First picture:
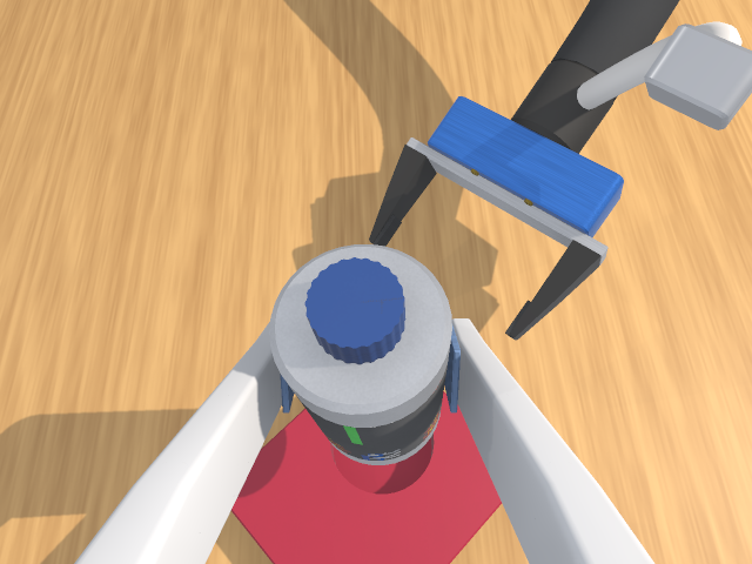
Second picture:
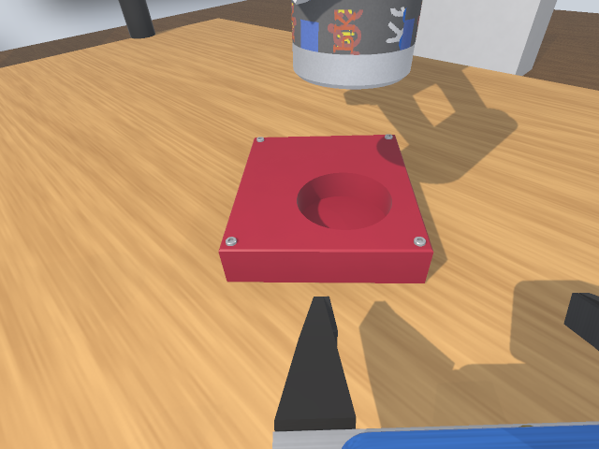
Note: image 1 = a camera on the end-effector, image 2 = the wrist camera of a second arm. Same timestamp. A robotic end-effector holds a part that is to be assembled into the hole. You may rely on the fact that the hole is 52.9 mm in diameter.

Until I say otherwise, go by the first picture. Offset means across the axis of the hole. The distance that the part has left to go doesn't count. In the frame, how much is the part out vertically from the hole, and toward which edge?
0.9 mm, toward the top edge
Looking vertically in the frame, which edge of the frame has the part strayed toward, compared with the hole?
The top edge
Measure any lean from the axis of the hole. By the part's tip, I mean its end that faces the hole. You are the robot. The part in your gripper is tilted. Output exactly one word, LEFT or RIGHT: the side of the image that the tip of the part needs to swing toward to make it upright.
LEFT
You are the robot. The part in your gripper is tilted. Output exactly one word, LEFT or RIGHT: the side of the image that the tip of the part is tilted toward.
RIGHT
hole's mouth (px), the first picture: (381, 438)
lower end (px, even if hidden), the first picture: (379, 402)
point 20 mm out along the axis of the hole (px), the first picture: (381, 430)
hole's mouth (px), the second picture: (343, 198)
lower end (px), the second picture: (350, 71)
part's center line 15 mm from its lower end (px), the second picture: (353, 32)
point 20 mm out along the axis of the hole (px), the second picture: (345, 167)
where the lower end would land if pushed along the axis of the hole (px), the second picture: (345, 199)
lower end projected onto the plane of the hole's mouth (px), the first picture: (381, 437)
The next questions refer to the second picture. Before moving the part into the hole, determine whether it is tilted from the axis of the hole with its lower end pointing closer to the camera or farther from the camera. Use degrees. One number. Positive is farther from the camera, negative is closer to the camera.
-2
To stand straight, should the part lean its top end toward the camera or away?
toward
